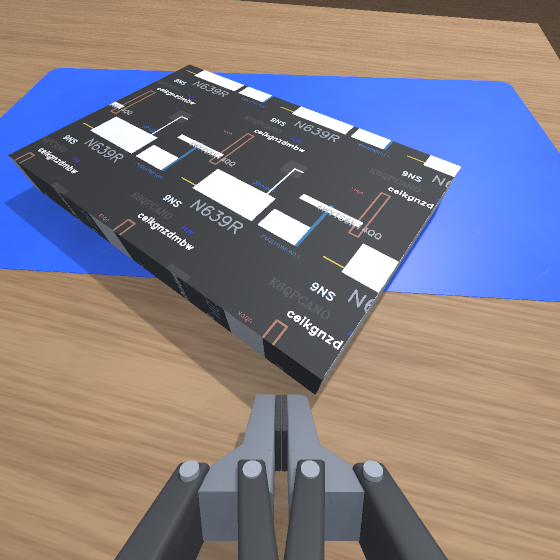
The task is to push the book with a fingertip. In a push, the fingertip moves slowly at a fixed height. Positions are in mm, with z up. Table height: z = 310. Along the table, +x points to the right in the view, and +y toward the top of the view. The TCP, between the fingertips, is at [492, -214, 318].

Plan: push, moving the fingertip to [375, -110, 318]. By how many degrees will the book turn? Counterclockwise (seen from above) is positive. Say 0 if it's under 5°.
0

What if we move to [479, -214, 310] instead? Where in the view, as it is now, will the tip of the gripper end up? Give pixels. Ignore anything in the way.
[245, 417]
